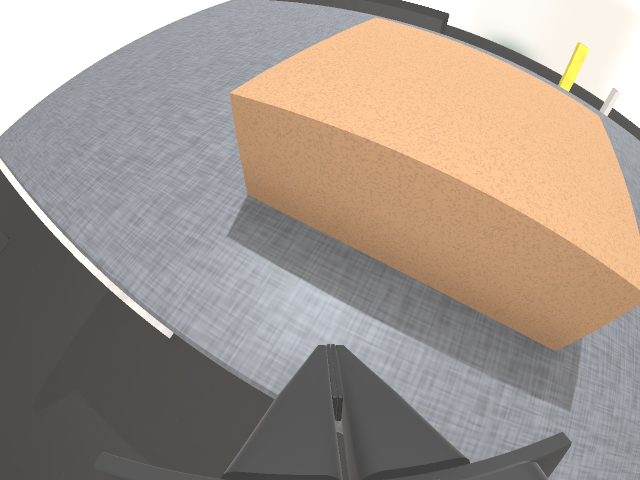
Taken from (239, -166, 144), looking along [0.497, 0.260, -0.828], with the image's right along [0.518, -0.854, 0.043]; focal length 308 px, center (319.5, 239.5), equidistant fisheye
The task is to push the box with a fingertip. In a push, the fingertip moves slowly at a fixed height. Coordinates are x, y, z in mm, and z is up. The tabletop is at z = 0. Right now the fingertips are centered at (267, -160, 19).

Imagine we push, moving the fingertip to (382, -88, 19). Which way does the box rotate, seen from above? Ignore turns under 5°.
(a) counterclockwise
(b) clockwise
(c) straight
b

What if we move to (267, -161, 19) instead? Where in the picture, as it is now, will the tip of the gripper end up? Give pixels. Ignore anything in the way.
(332, 357)

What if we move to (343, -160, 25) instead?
(405, 223)

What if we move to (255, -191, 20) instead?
(381, 418)

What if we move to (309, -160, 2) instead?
(368, 294)

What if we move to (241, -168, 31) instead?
(316, 420)

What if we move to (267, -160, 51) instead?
(337, 334)

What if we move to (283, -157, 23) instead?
(344, 319)
